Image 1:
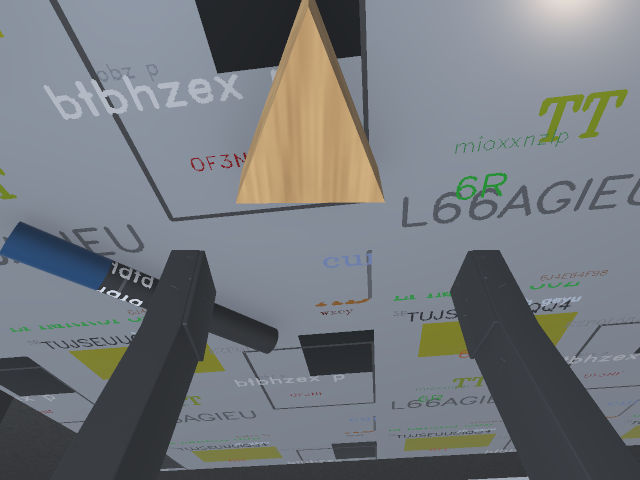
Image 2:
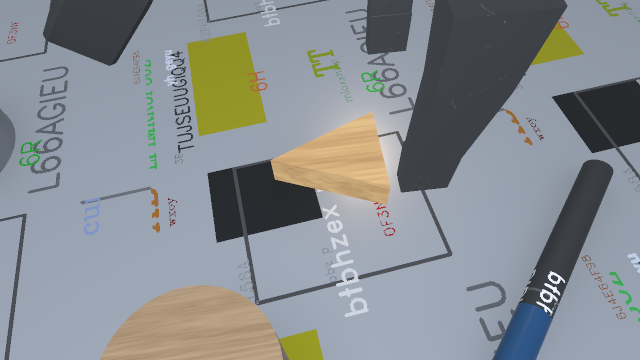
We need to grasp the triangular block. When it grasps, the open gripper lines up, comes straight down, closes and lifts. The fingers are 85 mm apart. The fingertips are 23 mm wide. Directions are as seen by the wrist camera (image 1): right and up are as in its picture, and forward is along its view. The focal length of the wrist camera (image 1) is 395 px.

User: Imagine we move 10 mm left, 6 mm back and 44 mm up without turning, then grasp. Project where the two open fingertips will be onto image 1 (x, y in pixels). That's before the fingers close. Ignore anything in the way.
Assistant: [176, 138] and [434, 140]

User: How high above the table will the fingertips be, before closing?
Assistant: 15 mm

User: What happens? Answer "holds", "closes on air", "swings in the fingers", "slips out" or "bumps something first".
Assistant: holds
